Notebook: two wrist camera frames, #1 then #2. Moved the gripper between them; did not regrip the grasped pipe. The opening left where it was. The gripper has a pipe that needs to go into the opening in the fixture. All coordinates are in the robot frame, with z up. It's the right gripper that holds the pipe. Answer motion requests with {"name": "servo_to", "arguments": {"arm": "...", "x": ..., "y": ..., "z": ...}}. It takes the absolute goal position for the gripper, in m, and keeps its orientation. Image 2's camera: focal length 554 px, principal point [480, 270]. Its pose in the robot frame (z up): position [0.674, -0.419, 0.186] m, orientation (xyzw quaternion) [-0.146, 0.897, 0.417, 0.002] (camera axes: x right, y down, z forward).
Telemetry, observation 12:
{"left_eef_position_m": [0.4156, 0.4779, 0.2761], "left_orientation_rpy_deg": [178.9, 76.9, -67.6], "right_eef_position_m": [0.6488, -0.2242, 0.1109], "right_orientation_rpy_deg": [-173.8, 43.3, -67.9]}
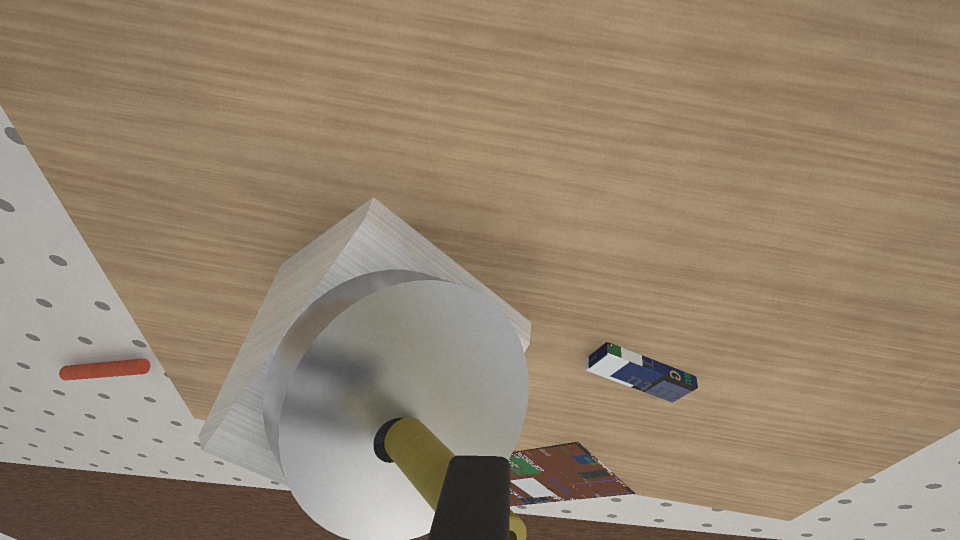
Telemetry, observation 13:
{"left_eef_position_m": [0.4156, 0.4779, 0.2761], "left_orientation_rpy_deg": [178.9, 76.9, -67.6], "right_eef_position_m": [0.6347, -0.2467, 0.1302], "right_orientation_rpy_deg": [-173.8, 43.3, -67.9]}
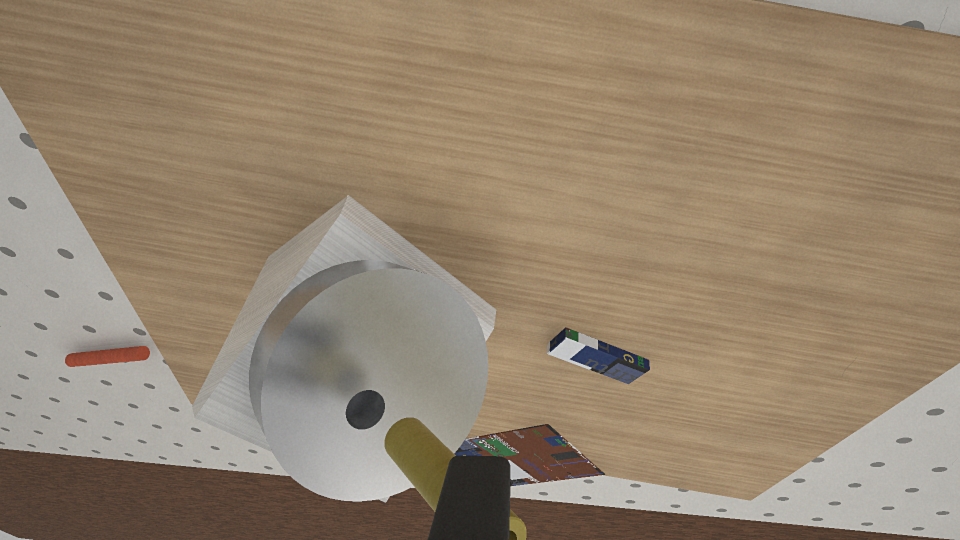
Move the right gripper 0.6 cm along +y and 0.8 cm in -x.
{"name": "servo_to", "arguments": {"arm": "right", "x": 0.6267, "y": -0.2407, "z": 0.1302}}
